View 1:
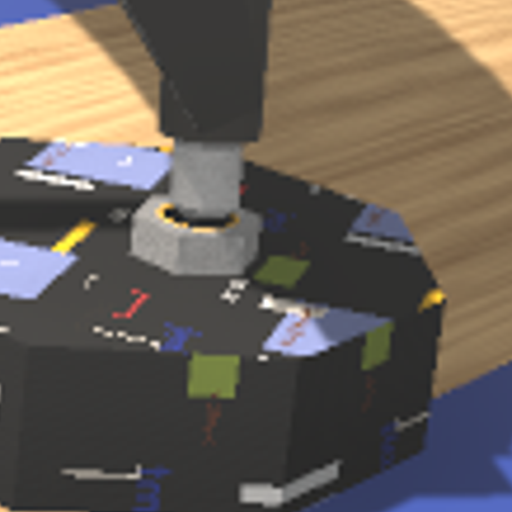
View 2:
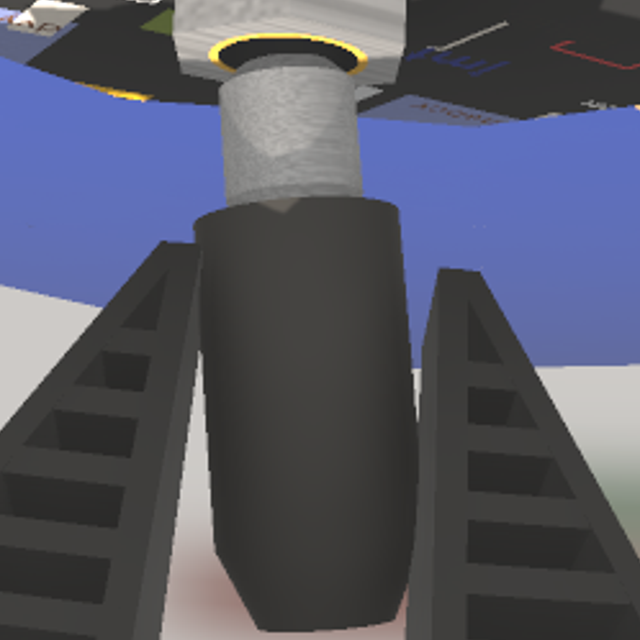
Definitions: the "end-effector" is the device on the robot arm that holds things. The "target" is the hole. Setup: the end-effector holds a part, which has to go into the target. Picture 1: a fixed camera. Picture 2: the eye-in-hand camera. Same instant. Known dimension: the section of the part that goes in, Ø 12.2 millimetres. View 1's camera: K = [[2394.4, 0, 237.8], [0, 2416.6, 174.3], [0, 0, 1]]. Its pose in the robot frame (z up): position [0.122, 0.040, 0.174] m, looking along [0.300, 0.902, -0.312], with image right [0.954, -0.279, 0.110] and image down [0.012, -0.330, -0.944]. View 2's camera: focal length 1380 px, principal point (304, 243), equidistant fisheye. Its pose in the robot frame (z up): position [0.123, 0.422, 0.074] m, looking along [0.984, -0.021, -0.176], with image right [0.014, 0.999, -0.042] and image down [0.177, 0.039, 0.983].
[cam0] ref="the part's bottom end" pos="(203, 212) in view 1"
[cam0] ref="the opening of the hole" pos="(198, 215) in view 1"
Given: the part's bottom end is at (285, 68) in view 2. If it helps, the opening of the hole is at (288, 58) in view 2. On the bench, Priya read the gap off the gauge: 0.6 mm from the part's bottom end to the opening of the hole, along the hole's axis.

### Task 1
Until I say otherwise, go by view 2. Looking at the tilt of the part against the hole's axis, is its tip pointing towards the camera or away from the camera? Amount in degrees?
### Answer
0°
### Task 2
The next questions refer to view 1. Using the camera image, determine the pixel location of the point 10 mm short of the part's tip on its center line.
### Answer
(207, 156)
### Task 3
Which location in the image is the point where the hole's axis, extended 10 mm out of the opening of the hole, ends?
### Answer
(204, 161)
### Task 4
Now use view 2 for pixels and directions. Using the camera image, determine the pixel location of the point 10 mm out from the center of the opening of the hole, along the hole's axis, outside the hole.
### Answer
(283, 166)
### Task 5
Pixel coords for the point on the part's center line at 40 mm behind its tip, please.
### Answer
(318, 515)
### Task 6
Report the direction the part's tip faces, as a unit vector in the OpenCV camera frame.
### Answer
[-0.07, -0.98, 0.18]
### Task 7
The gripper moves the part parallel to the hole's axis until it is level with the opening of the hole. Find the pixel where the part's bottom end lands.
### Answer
(285, 61)
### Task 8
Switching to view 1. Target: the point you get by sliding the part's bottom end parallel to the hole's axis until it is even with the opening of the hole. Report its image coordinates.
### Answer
(203, 216)
